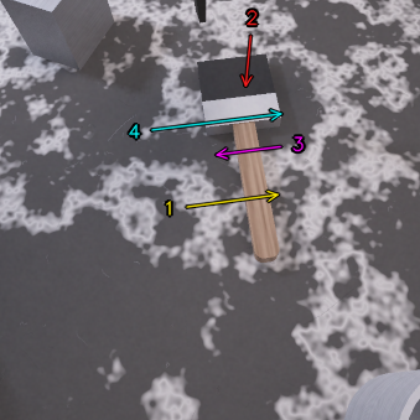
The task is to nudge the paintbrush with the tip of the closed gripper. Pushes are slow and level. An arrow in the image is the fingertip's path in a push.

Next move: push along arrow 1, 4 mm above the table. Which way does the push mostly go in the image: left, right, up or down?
right

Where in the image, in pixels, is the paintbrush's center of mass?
(243, 124)

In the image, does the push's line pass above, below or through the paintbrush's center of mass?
Below it

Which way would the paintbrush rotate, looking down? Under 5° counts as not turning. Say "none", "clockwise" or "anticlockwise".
anticlockwise
